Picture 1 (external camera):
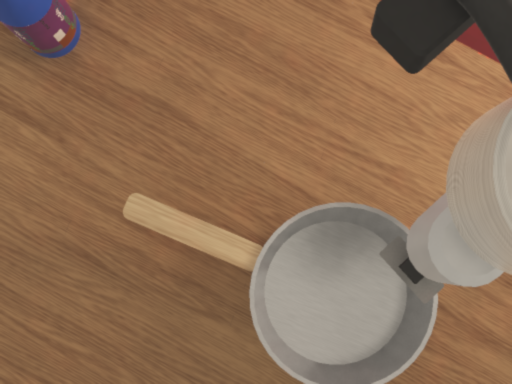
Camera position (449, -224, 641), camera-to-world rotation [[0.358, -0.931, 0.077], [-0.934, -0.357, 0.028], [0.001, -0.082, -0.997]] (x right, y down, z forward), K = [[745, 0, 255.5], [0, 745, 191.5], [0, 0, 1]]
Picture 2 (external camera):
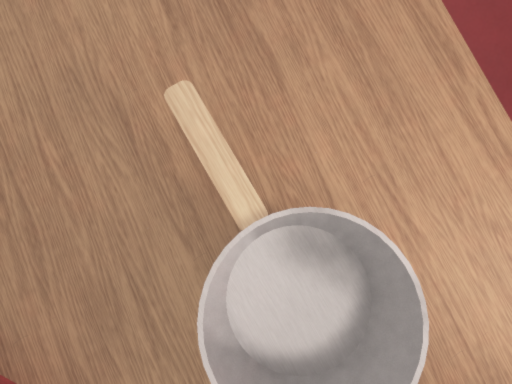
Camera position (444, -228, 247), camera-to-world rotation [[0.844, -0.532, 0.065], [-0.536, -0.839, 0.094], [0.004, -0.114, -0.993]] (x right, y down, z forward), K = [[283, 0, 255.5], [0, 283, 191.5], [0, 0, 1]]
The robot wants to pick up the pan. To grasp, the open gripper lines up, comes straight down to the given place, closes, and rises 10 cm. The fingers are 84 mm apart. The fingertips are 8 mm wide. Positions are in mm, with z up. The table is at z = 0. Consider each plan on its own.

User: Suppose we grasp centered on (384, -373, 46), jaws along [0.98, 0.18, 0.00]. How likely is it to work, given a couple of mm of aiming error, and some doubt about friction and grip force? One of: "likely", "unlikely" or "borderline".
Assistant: unlikely

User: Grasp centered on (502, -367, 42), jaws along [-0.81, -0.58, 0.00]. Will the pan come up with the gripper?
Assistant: No
